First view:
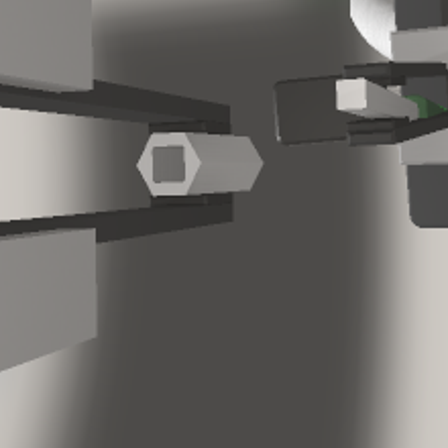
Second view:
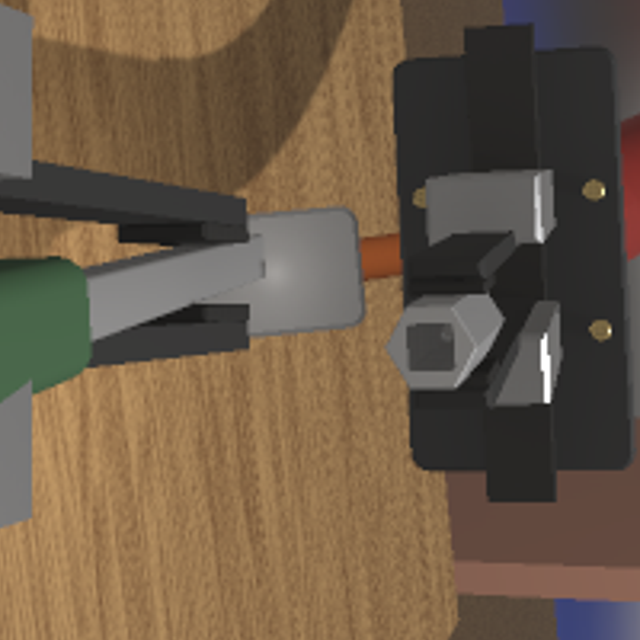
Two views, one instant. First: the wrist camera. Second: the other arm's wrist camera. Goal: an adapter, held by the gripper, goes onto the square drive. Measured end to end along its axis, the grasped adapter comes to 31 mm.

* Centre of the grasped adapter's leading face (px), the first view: [235, 164]
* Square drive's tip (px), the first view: [351, 94]
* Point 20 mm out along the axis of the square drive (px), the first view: [326, 85]
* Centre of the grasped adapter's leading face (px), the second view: [430, 347]
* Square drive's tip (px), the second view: [243, 256]
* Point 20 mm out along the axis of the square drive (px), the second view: [277, 246]
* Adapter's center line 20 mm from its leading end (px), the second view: [453, 329]
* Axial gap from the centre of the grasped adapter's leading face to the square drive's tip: 0.4 mm
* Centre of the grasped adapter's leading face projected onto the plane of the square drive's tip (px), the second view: [430, 348]
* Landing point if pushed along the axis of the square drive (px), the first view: [236, 164]
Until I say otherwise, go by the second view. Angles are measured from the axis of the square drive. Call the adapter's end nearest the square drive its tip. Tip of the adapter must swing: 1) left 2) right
2
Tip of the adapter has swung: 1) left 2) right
1
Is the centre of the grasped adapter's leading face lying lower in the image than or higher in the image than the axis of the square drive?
Lower
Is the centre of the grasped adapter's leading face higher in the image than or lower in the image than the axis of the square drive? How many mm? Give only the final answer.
12.4 mm lower
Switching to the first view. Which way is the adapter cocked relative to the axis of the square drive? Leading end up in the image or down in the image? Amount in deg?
1° up
